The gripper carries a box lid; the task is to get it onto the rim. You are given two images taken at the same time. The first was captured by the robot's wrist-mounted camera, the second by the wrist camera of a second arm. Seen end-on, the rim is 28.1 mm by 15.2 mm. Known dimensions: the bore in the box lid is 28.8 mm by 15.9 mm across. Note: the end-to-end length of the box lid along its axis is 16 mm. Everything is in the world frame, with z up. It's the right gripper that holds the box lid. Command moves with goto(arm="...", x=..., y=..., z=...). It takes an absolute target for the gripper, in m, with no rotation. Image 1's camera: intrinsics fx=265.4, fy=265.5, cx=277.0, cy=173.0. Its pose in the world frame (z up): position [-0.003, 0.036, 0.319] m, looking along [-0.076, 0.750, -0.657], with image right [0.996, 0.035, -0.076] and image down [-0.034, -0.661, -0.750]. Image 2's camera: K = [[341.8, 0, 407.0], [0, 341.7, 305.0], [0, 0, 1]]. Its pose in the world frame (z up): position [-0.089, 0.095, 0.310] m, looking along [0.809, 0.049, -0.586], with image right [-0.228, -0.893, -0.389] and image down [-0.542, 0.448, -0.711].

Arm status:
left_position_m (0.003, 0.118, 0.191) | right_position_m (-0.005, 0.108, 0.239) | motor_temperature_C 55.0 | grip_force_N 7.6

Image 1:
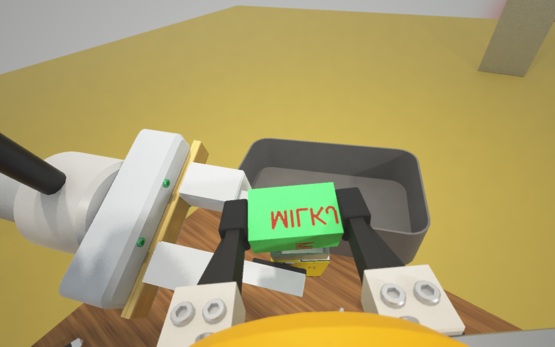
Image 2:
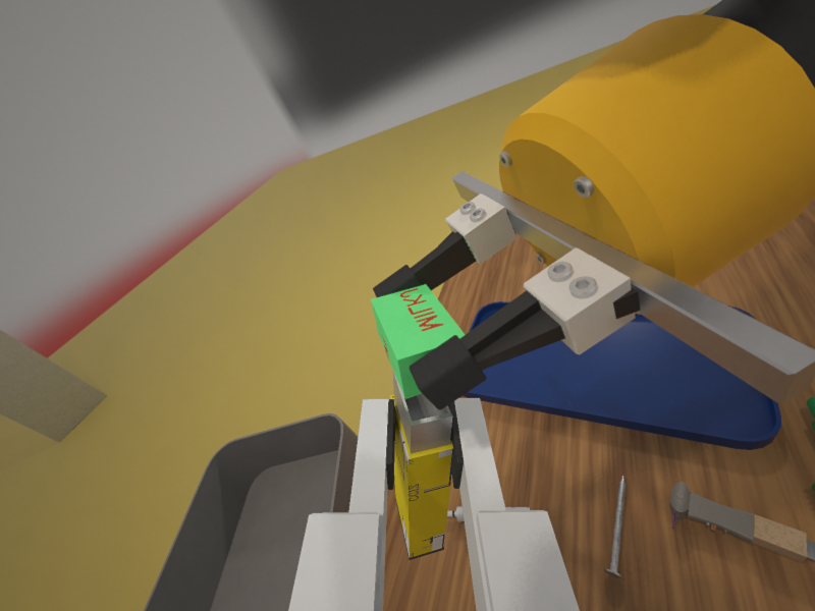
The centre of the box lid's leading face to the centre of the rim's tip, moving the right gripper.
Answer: goto(arm="right", x=-0.003, y=0.115, z=0.220)
